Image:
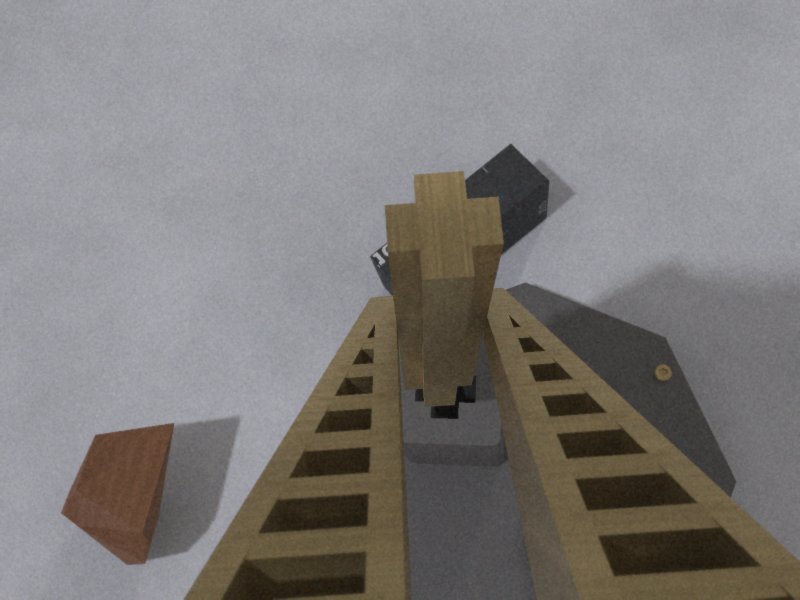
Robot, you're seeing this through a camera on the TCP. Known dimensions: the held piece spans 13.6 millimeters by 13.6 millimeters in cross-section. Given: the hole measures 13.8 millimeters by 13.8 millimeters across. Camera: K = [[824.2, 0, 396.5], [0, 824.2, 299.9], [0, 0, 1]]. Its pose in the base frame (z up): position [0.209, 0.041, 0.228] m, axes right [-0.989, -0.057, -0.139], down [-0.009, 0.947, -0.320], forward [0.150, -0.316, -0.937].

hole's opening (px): (445, 388)
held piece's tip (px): (436, 373)
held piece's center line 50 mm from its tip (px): (440, 292)
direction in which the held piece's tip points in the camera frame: [0.04, 0.32, 0.95]
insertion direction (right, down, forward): [0.14, 0.32, 0.94]
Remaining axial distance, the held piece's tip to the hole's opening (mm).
Unclear from nearly end-on: probably 18 to 38 mm. A look from the side would help.
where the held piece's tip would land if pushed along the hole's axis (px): (445, 394)
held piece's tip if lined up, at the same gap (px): (437, 366)
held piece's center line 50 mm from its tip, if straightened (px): (404, 292)
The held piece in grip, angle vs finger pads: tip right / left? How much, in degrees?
0 degrees
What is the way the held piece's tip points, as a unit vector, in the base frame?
[0.10, 0.00, -0.99]
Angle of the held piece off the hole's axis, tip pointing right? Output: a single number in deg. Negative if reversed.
-6
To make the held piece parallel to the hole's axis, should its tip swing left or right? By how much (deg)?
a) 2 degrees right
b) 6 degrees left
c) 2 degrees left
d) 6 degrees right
d
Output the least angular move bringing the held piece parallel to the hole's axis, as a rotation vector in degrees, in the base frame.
[0, 6, 0]
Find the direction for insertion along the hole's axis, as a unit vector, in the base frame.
[0.00, 0.00, -1.00]
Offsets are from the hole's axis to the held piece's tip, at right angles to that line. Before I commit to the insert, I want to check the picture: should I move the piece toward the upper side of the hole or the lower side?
Move it toward the upper side in the picture.
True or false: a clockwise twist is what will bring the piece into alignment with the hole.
True
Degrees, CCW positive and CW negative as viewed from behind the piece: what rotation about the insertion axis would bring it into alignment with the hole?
-7°
